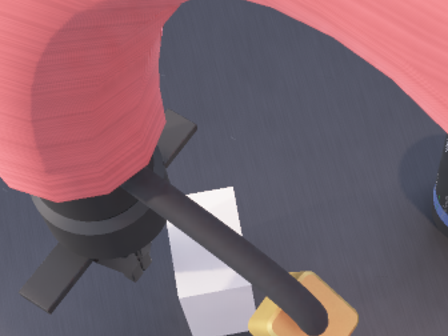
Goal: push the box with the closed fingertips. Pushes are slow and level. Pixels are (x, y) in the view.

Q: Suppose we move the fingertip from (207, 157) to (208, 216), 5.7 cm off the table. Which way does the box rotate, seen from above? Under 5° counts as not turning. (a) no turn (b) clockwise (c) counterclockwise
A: a

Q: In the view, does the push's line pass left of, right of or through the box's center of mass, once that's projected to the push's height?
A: Through it

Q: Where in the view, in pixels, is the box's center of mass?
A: (213, 266)

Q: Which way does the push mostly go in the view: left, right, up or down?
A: down
